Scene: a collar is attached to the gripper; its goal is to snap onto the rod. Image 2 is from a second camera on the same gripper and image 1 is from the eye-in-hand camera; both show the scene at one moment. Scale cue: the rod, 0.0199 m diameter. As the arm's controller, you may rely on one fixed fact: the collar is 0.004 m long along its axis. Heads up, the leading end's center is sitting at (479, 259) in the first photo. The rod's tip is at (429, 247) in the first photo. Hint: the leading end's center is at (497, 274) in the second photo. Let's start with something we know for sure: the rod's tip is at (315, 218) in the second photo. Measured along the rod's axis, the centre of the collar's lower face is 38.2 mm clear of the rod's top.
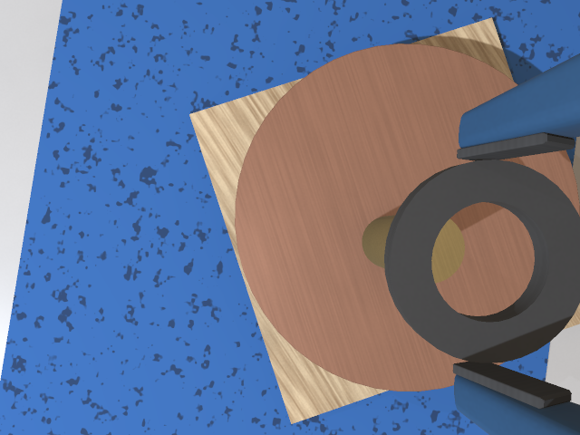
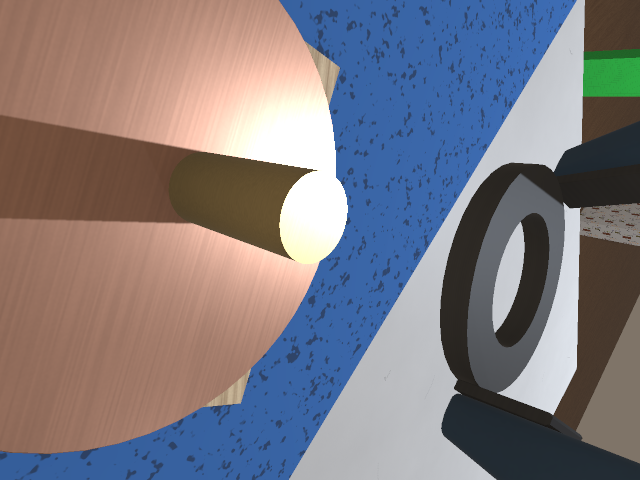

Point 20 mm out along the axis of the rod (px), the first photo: (460, 252)
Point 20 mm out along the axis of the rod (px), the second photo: (393, 238)
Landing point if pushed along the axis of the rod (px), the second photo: (327, 228)
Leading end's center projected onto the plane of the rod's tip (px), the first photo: (413, 248)
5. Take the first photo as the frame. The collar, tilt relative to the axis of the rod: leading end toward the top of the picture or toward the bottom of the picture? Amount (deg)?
2 deg up
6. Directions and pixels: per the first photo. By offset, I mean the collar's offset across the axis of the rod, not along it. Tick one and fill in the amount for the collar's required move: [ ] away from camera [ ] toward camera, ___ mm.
Away from camera, 4.5 mm
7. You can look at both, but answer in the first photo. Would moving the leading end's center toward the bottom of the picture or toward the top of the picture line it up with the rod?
Up
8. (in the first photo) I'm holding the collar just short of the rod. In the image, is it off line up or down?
down
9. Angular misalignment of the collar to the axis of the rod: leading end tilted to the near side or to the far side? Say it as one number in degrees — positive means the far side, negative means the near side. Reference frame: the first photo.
-2
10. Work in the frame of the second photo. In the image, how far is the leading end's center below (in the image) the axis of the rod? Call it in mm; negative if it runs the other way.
+1.4
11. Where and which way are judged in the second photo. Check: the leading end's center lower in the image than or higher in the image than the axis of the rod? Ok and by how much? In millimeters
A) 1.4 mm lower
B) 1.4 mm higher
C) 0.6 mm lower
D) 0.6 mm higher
A
